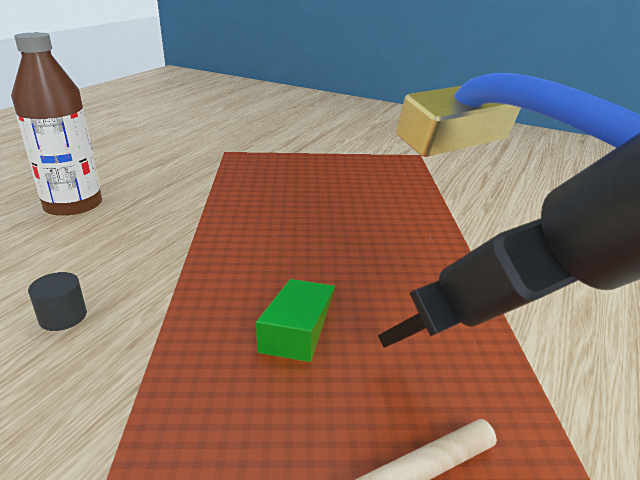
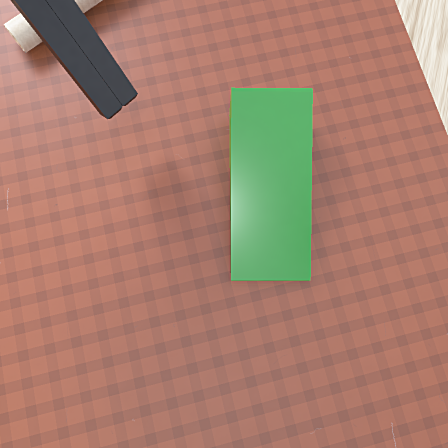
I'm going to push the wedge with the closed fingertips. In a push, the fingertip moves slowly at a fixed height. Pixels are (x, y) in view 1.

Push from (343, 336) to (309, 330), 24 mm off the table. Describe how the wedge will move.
It slides, and turns clockwise by about 10° (seen from above).
